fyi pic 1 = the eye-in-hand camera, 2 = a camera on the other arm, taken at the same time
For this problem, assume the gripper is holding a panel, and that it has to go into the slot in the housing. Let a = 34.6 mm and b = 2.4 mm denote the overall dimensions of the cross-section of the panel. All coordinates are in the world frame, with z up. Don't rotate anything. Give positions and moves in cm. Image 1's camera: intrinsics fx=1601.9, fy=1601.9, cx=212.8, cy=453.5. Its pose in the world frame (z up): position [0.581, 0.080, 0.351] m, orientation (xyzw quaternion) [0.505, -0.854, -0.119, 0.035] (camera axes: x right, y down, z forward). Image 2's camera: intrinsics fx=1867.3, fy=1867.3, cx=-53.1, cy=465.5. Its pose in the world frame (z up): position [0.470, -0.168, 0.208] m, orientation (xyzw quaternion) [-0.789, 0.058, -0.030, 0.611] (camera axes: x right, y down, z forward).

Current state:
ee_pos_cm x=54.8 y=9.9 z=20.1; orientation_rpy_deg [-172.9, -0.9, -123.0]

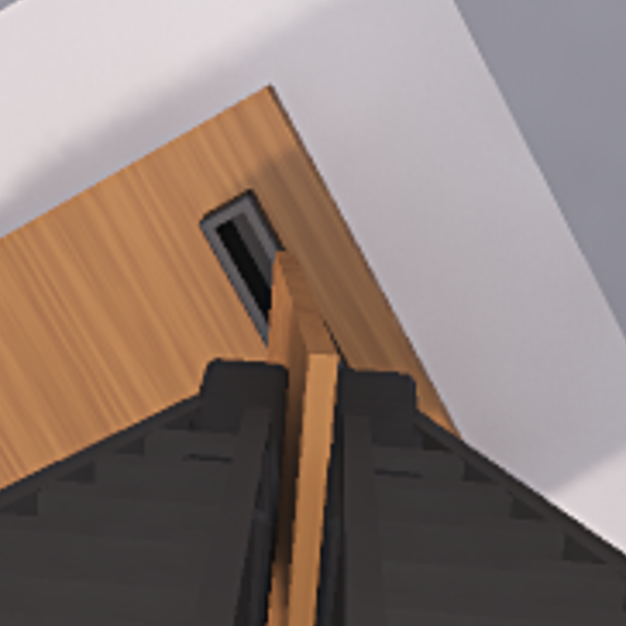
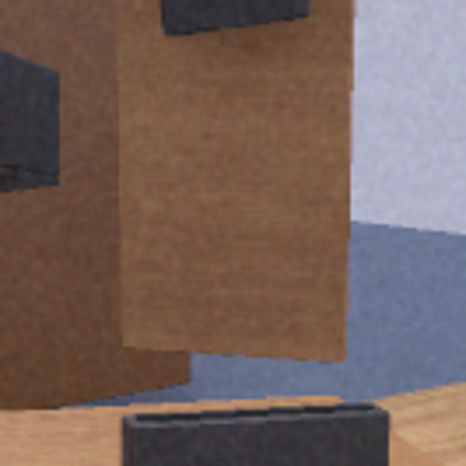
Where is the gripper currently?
x=54.8 y=9.9 z=20.1
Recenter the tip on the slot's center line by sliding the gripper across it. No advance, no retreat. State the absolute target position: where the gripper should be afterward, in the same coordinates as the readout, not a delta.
x=55.1 y=9.4 z=20.1
